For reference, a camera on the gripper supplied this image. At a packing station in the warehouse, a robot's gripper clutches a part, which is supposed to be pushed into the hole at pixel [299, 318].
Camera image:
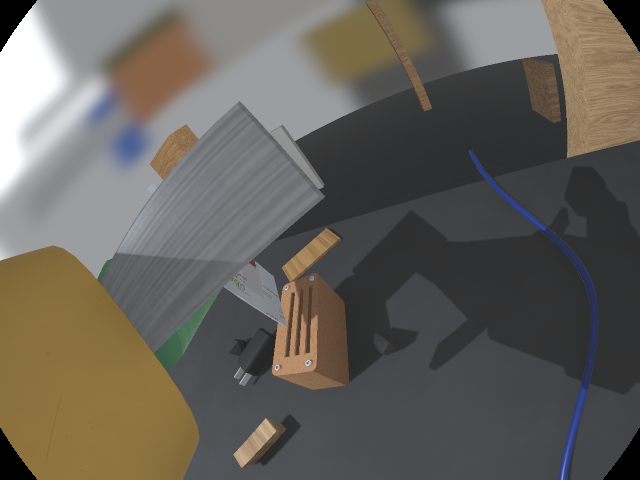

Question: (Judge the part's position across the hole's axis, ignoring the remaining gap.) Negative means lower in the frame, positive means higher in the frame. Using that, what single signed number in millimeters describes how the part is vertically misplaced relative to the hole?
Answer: +2.3 mm

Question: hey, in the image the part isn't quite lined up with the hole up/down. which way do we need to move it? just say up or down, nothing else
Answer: down

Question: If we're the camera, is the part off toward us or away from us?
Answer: away from us

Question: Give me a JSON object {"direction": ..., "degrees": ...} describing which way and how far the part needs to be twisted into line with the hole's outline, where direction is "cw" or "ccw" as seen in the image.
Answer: {"direction": "cw", "degrees": 20.0}

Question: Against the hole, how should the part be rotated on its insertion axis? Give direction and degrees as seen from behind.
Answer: Clockwise 20.0°

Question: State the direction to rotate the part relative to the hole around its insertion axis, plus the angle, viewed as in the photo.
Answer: clockwise, 20.0°

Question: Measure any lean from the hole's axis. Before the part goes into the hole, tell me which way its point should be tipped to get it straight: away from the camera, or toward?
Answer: Toward

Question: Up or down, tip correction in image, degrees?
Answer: Down 2.5°
